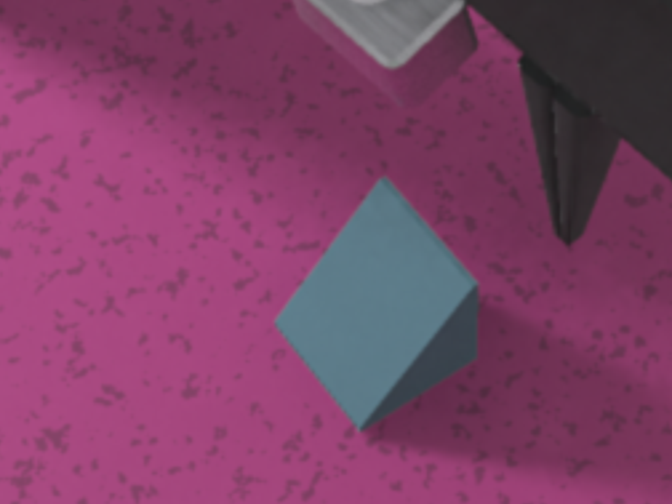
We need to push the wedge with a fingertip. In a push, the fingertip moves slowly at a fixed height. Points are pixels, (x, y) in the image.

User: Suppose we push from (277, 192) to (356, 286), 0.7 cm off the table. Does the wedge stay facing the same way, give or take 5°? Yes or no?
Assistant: Yes
